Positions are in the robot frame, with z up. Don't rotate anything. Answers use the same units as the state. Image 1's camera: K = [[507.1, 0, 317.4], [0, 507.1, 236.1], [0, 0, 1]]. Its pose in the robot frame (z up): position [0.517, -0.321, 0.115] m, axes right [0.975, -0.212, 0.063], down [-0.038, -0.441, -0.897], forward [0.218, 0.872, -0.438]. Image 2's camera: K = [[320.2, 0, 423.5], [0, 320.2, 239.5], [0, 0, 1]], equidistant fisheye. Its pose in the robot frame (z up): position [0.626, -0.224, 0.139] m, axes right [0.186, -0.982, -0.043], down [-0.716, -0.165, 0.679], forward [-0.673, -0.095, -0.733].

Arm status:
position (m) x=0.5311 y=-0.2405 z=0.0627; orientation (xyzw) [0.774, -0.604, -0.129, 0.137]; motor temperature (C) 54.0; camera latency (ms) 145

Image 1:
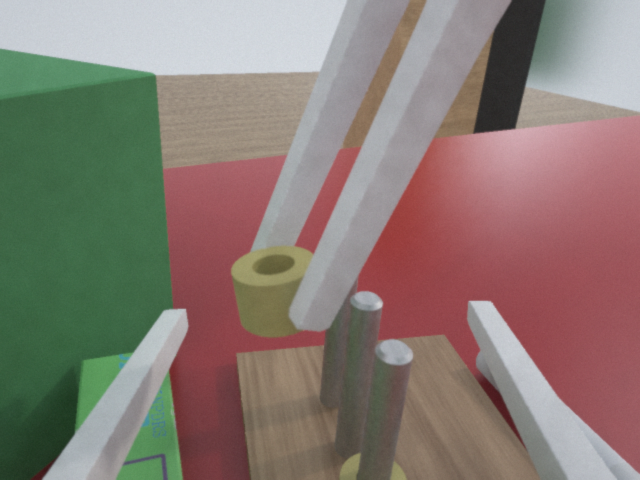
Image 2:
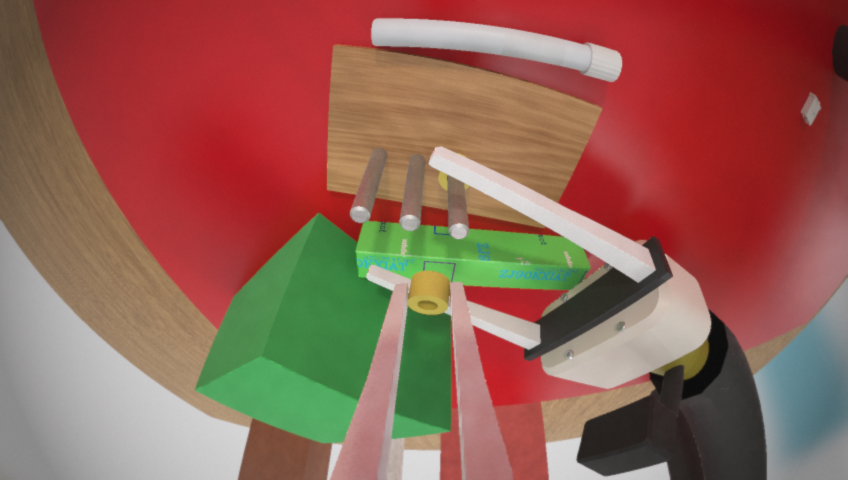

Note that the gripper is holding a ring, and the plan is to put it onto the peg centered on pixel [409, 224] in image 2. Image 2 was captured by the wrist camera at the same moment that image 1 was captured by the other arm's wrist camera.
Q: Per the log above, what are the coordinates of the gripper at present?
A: x=0.5311 y=-0.2405 z=0.0627

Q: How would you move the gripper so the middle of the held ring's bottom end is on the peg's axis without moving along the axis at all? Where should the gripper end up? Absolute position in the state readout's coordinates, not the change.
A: x=0.5528 y=-0.2281 z=0.0627
